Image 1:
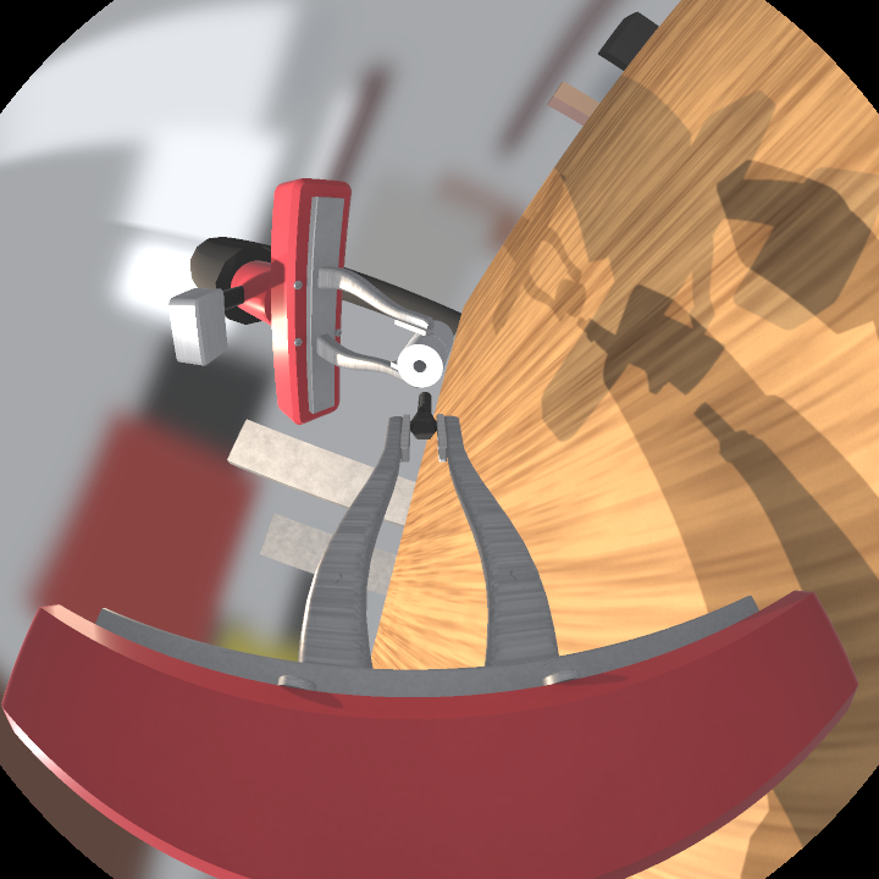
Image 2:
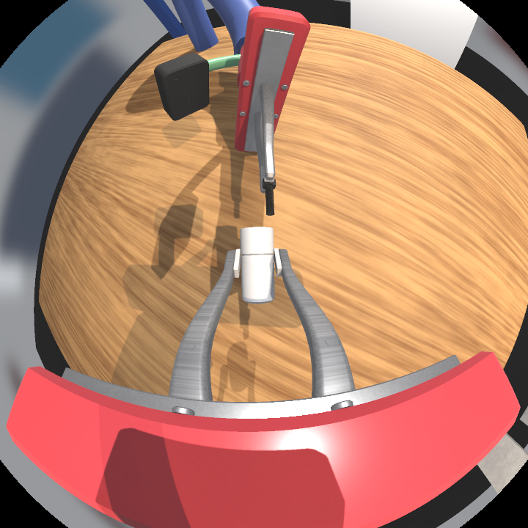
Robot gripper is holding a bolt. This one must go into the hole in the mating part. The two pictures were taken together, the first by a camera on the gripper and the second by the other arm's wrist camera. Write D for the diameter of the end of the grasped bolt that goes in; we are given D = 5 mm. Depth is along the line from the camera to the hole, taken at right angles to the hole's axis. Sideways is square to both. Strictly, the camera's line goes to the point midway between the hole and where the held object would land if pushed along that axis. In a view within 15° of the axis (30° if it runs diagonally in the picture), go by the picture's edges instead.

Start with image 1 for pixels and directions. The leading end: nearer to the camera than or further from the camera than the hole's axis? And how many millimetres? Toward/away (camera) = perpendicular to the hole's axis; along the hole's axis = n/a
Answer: Further, 6.6 mm

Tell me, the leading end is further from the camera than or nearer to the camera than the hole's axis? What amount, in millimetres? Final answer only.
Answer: Further, 6.6 mm

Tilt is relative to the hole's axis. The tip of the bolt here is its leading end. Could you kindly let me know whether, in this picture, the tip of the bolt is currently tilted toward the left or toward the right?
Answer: The tip is tilted toward the left.

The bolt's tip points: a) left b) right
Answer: a

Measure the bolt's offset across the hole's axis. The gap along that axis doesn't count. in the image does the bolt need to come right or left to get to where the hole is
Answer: left

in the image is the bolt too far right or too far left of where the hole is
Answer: too far right
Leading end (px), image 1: [425, 397]
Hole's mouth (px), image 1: [419, 366]
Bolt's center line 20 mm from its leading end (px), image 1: [423, 425]
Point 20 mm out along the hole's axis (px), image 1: [408, 387]
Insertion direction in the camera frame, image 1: [0.15, -0.55, 0.82]
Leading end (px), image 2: [270, 214]
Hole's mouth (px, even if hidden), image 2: [256, 229]
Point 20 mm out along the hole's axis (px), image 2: [255, 193]
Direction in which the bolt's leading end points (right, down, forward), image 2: [0.03, 1.00, -0.09]
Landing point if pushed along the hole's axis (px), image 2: [270, 229]
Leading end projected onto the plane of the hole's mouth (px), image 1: [429, 387]
